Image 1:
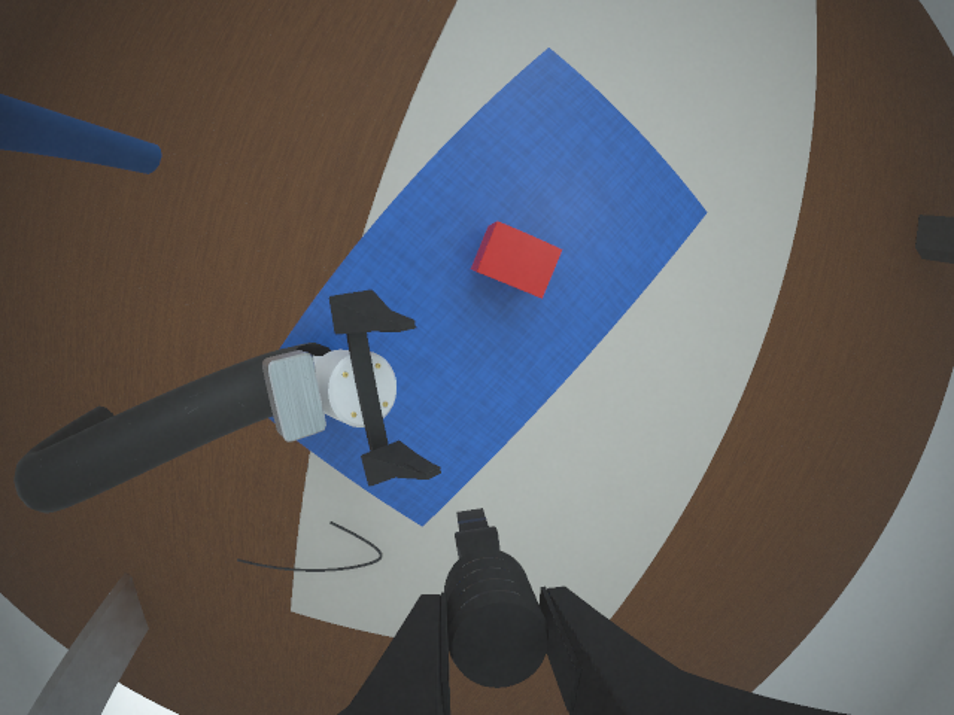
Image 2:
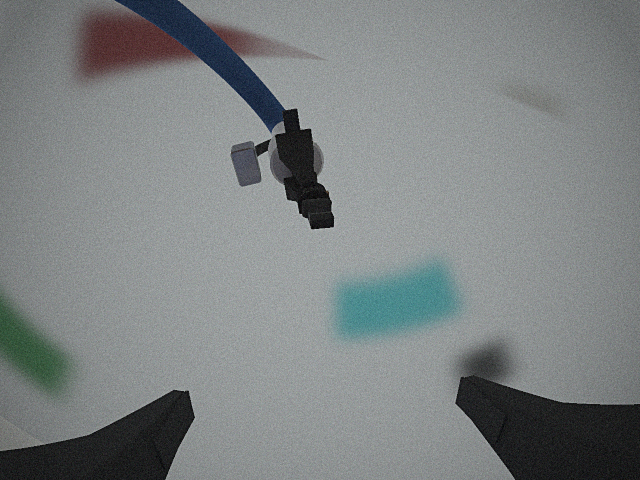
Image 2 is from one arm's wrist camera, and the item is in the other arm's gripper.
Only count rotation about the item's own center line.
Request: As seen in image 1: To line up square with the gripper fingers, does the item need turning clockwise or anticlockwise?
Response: clockwise
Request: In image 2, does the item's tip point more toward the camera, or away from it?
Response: toward
